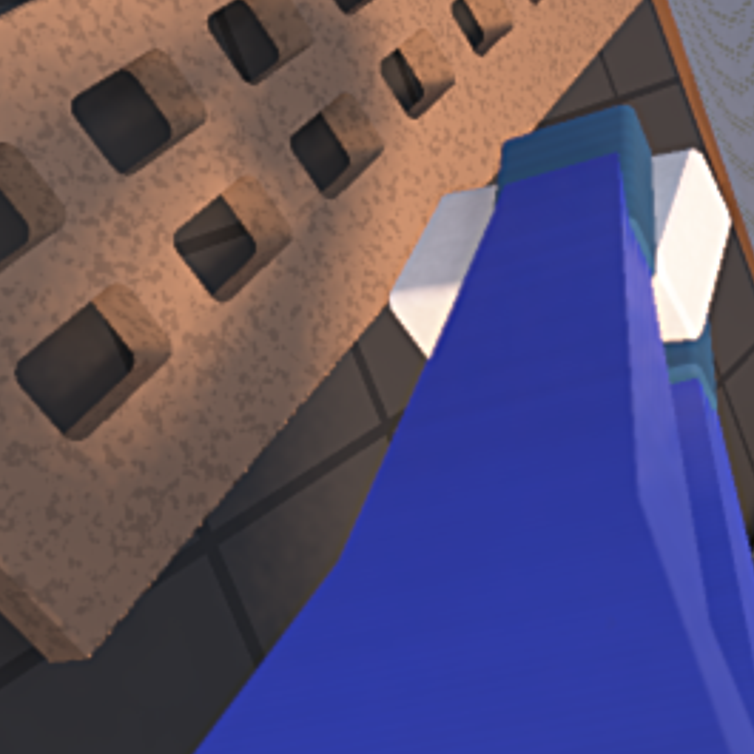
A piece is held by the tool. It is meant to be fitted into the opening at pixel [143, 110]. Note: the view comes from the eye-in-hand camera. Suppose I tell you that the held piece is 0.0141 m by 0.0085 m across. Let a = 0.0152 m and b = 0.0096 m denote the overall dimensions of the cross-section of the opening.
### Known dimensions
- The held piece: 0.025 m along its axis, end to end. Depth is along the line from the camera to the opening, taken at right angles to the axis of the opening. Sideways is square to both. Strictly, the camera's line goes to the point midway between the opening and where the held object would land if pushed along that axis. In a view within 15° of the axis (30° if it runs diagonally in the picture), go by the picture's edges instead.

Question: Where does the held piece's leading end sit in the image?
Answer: [438, 276]

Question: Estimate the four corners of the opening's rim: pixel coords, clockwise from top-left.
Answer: [62, 103], [161, 43], [213, 116], [123, 182]

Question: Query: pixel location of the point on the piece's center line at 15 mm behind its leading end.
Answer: [589, 255]

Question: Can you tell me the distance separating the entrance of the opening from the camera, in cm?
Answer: 12.7 cm

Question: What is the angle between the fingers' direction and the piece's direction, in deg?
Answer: 75

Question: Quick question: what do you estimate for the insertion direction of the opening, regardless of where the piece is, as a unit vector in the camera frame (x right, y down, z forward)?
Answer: [-0.82, 0.25, 0.52]

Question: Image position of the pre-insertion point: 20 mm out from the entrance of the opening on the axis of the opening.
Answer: [266, 45]

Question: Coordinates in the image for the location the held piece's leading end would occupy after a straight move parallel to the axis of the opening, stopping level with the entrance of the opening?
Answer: [189, 356]

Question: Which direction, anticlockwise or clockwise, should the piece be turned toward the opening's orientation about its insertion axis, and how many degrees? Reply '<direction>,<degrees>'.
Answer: clockwise,11

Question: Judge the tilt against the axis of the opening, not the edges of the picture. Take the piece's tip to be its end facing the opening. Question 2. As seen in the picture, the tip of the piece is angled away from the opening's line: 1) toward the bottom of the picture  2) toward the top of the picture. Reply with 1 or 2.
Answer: 2

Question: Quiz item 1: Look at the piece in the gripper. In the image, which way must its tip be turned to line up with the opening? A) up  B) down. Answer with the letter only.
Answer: B

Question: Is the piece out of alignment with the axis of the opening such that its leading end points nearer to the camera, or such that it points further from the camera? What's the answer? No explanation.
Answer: Nearer

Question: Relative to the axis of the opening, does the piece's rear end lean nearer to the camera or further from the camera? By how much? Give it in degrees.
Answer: 2° further

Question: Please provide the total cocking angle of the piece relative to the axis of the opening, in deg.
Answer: 9
